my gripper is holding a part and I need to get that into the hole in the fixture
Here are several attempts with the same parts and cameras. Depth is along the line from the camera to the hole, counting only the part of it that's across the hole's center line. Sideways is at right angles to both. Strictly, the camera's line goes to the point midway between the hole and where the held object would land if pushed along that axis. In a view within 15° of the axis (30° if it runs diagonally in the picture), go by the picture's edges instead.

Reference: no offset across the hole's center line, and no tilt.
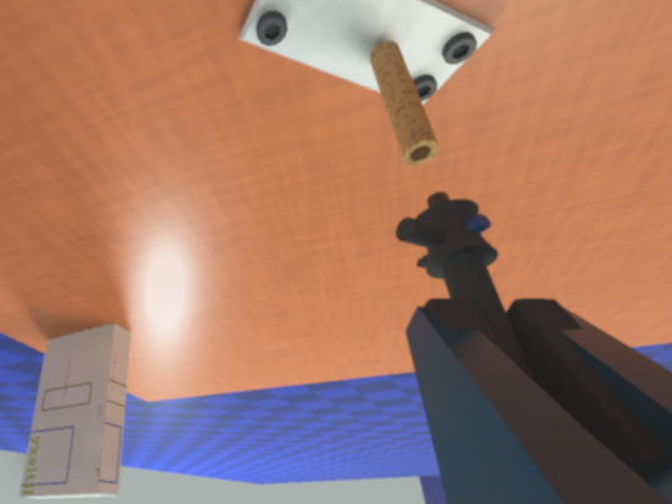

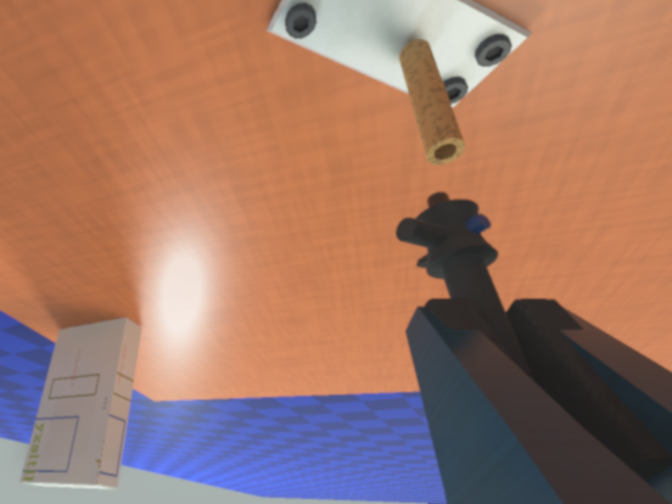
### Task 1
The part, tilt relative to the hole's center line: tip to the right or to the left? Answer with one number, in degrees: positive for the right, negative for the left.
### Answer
-3
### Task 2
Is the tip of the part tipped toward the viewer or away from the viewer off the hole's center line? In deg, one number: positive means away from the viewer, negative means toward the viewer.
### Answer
-3
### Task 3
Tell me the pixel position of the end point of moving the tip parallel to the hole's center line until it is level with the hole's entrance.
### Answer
[425, 158]

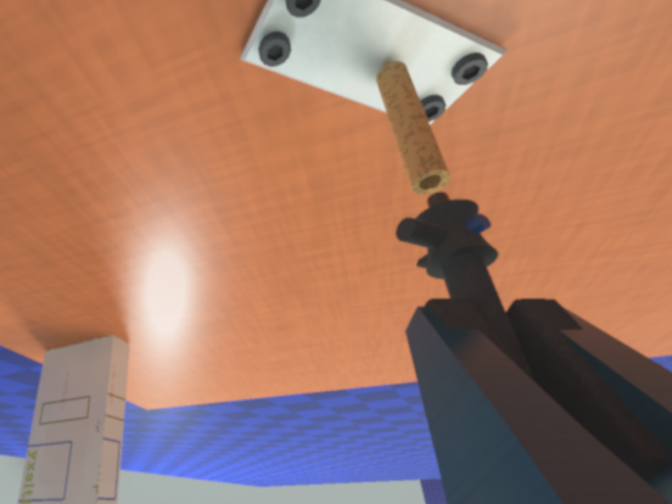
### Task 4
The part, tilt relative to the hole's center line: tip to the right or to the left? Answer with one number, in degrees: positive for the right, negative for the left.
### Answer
0
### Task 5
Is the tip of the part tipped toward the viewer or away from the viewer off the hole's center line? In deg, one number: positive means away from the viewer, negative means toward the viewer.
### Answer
0
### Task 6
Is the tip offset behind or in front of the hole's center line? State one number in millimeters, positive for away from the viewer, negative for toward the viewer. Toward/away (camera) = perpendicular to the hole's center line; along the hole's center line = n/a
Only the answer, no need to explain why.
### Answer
0.0
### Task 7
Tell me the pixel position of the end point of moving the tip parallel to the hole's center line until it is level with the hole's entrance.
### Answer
[431, 182]

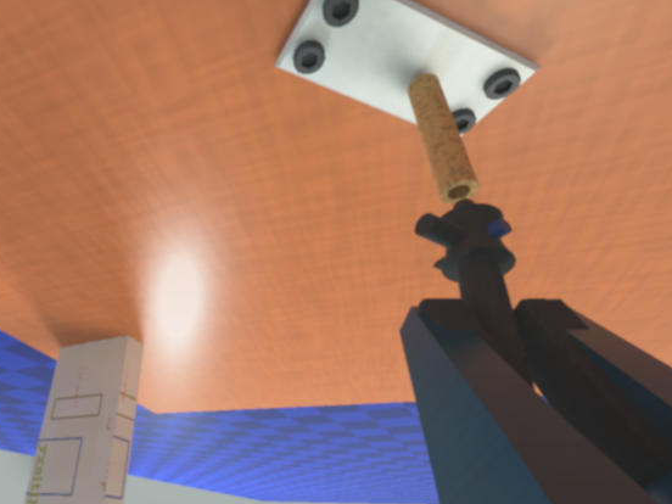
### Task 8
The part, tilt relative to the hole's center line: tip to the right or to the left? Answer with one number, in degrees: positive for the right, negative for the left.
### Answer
4
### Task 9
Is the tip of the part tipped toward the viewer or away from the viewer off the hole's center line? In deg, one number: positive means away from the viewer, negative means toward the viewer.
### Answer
6
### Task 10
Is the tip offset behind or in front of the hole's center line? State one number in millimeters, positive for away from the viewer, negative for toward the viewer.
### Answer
0.0
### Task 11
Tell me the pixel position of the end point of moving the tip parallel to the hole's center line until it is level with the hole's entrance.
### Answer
[459, 192]

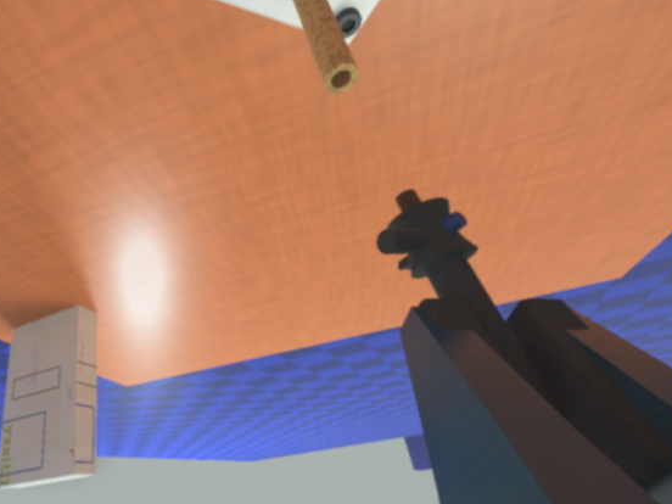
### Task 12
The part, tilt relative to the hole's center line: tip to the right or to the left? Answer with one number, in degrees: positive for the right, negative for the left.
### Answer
-6
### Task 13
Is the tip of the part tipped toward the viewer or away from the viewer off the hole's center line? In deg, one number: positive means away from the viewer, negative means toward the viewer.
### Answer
-7
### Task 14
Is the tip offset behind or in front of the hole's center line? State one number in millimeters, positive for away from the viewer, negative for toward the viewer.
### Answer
8.4
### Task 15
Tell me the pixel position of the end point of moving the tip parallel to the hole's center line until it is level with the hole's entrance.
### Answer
[364, 100]

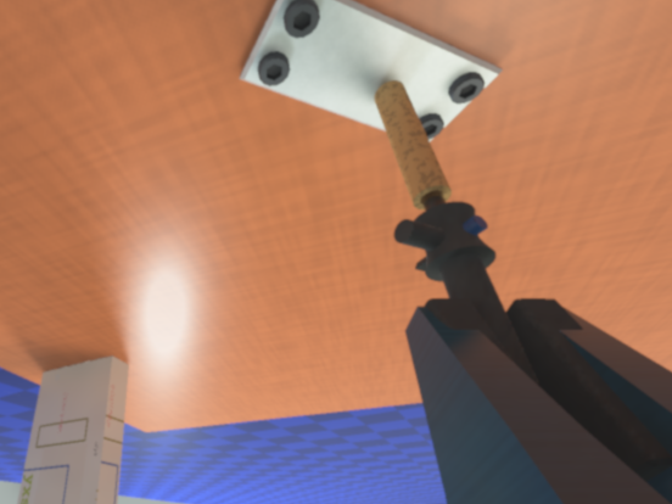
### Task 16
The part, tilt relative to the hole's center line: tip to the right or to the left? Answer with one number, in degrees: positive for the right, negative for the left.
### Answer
0
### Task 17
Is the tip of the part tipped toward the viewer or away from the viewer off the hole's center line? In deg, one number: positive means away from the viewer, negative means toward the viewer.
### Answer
0
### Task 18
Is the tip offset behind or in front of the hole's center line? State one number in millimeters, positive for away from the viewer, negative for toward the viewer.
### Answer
0.0
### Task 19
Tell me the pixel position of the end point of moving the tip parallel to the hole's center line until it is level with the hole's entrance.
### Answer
[432, 198]

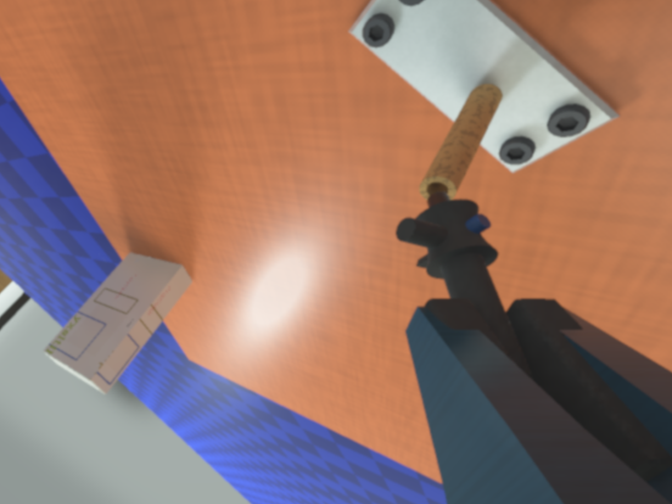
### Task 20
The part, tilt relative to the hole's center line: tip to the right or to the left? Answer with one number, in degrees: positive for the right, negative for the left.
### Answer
-34
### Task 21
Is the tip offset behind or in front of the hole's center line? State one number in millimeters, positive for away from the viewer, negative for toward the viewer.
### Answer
-2.6
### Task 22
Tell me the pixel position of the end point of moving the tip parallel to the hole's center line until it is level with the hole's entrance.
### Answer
[445, 181]
